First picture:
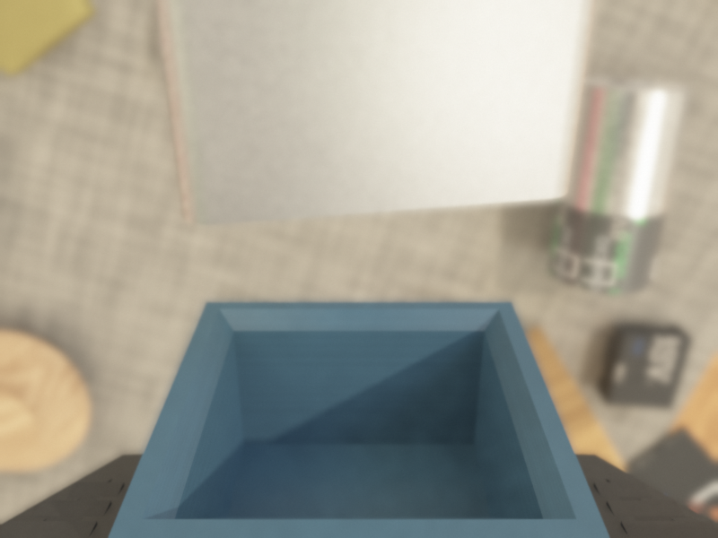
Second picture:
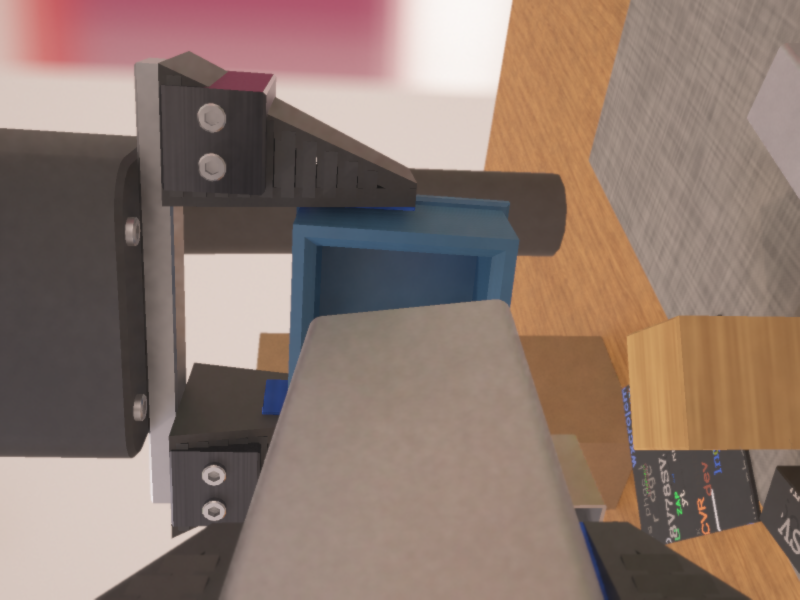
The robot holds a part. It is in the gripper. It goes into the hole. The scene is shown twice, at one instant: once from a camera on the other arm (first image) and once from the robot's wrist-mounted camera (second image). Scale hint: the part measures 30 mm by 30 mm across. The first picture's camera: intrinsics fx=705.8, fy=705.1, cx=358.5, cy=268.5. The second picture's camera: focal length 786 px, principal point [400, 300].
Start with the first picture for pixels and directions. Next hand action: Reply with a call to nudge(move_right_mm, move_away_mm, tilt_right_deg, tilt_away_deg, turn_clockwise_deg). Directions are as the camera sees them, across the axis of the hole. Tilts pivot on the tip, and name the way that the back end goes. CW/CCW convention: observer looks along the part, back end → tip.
nudge(0.6, -2.5, 0, 2, 11)
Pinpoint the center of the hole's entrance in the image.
[358, 391]
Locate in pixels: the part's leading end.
[352, 148]
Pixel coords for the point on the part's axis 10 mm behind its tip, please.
[351, 35]
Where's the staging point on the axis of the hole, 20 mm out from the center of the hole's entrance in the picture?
[358, 211]
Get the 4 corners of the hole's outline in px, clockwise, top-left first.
[232, 316], [485, 316], [546, 501], [171, 501]
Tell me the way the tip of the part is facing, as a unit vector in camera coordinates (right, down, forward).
[0.00, 0.88, 0.47]
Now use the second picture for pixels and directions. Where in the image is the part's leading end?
[417, 398]
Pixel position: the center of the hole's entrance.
[398, 336]
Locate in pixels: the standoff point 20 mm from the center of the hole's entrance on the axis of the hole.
[400, 385]
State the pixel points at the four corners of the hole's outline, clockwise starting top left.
[315, 248], [493, 260], [474, 417], [309, 407]
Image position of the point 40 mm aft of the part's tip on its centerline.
[419, 574]
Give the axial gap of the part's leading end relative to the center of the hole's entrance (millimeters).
25.3 mm
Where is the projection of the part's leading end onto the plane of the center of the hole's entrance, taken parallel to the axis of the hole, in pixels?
[411, 334]
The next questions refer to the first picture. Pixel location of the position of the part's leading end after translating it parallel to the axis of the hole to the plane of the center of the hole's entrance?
[353, 377]
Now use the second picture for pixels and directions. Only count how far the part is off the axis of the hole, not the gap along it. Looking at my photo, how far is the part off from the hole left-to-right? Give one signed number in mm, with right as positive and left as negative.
+2.5 mm
